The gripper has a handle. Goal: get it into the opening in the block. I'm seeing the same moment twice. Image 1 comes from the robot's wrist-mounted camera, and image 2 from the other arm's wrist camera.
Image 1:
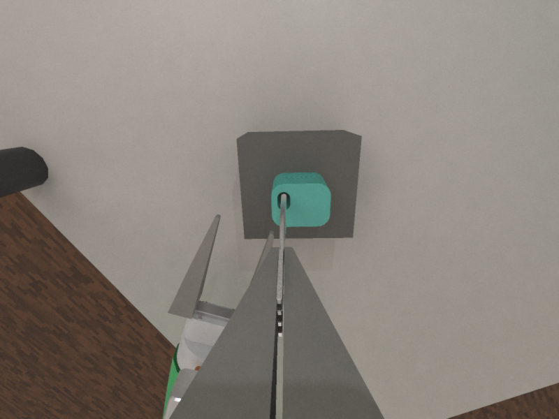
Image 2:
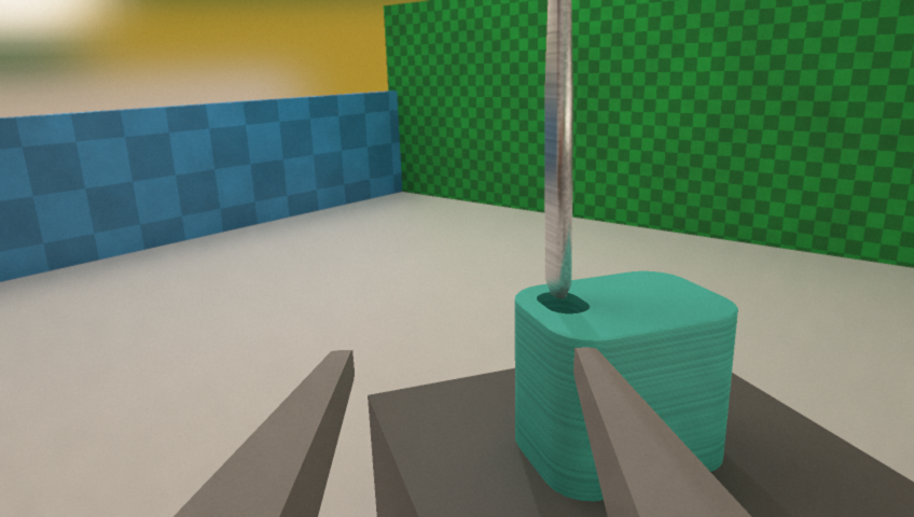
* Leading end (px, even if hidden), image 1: (283, 198)
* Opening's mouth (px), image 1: (283, 201)
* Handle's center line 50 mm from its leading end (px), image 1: (283, 219)
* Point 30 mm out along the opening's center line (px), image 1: (283, 213)
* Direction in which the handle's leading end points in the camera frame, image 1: [0.03, -0.35, 0.94]
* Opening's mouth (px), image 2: (562, 302)
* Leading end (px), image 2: (557, 295)
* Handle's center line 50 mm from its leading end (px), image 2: (558, 115)
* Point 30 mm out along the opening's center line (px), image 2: (564, 196)
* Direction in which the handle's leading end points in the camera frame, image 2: [0.04, 0.96, 0.28]
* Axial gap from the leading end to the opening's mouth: 1.0 mm
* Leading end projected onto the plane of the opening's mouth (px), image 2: (557, 298)
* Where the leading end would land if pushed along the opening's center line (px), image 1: (283, 197)

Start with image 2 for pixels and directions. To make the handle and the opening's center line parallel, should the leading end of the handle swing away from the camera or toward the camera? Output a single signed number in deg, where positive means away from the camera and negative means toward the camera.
+0.2

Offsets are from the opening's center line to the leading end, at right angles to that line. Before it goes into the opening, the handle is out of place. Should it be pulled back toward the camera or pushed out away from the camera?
Pulled back

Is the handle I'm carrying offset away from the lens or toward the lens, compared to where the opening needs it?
It's offset away from the lens.
